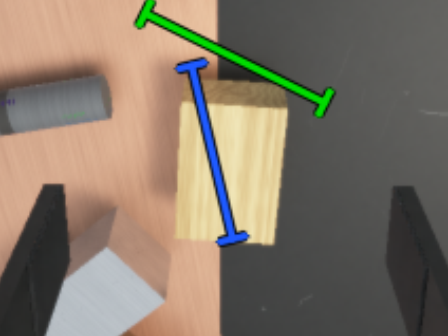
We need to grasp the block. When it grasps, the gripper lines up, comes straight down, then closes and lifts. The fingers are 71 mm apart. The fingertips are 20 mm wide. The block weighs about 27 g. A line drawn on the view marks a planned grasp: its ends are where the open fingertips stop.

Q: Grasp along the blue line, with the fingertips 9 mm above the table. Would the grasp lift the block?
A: Yes
